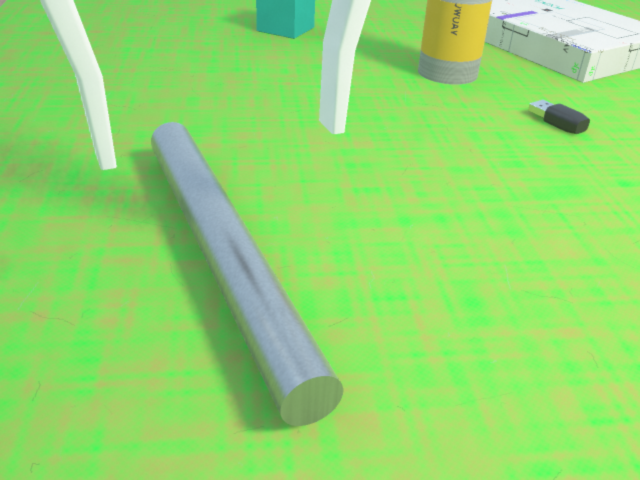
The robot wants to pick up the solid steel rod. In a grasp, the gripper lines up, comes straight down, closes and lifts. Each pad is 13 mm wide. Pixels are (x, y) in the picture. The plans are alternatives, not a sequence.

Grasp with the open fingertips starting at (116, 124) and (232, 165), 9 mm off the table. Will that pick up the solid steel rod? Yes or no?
No

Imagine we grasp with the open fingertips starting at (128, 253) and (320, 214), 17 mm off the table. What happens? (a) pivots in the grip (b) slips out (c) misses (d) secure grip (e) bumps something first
b

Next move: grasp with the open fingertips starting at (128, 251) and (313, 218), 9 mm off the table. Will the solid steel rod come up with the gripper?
Yes.
